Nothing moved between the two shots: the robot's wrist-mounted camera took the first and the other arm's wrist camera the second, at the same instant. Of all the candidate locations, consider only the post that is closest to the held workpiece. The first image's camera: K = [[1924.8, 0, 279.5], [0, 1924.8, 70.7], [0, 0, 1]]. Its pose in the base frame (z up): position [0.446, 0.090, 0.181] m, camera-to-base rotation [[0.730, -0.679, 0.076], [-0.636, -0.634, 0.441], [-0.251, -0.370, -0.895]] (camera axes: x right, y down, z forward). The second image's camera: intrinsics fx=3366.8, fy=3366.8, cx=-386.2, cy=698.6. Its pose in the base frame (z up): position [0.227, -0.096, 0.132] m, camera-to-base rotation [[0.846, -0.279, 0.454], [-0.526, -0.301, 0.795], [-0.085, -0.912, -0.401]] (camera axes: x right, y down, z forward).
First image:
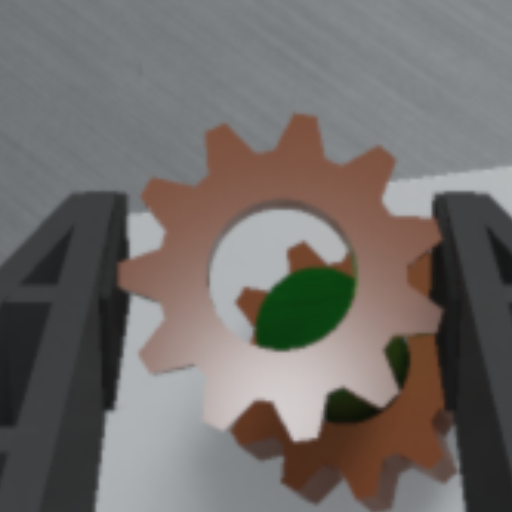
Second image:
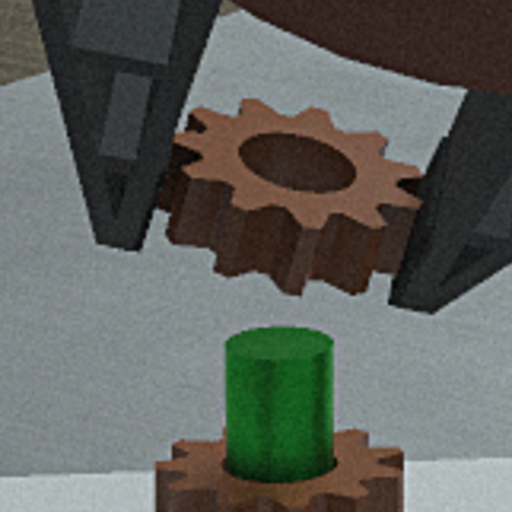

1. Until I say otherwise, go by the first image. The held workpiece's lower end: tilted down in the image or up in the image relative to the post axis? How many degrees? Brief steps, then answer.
Lower end at (282, 281)
10 mm back along its center line: (282, 272)
If it were straight, that would be at (249, 245)
The difference has a component of 27.1 px down in the image
At about 12.66 px/mm, that's 27.1 / 12.66 = 2.1 mm
Its top leans asin(2.1 / 10) = 12° that way, so its lower end points up in the image
Answer: 12° up
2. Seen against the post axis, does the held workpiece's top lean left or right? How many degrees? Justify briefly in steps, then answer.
Lower end at (282, 281)
10 mm back along its center line: (282, 272)
If it were straight, that would be at (249, 245)
The difference has a component of 31.3 px right
At about 12.76 px/mm, that's 31.3 / 12.76 = 2.5 mm
Its top leans asin(2.5 / 10) = 14° that way, so its lower end points left
Answer: 14° right
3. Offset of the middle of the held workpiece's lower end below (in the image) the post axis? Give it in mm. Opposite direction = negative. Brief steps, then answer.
Lower end at (282, 281), post at (314, 326)
Gap along the axis ≈ 11.5 mm
Pushed straight on, it lands at (315, 317)
Its miss has a component of 8.8 px up in the image
Scale that way ≈ 11.31 px/mm
Offset = 8.8 / 11.31 = 0.8 mm
Answer: -0.8
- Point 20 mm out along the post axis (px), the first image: (253, 261)
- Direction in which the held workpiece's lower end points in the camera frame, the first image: [0.00, 0.18, 0.98]
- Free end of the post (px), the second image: (278, 343)
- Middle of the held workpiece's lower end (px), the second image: (278, 229)
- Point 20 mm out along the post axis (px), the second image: (277, 147)
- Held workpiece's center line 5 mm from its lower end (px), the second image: (291, 185)
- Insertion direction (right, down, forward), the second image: [0.08, 0.91, 0.40]
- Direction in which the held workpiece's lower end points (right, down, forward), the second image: [-0.13, 0.78, 0.62]
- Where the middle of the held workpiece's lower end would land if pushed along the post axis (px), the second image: (279, 340)
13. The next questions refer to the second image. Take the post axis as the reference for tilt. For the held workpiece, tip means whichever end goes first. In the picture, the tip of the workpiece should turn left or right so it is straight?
right
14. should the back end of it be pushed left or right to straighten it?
left
